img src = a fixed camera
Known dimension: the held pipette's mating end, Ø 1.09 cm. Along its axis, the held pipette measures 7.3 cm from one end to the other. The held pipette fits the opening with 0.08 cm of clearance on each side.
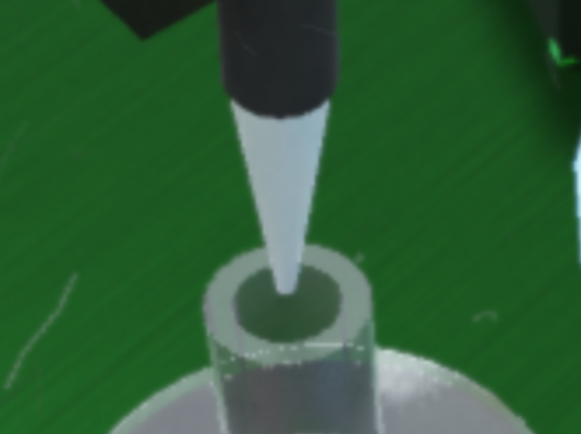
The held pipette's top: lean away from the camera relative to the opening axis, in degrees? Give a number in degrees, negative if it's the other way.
-4
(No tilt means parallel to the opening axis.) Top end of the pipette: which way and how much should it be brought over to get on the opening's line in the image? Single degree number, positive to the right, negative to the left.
-3°
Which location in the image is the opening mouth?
(287, 302)
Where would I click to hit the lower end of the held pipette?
(286, 287)
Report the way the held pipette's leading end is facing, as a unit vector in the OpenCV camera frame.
[-0.09, 0.60, 0.80]
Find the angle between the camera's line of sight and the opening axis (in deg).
44°
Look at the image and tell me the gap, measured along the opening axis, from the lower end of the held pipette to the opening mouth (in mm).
2.0 mm
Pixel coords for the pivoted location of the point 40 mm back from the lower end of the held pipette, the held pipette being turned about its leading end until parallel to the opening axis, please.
(254, 19)
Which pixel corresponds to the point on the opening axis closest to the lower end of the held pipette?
(286, 291)
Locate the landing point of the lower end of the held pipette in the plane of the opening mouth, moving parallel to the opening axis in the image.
(287, 298)
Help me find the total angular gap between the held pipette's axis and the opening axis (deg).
5°
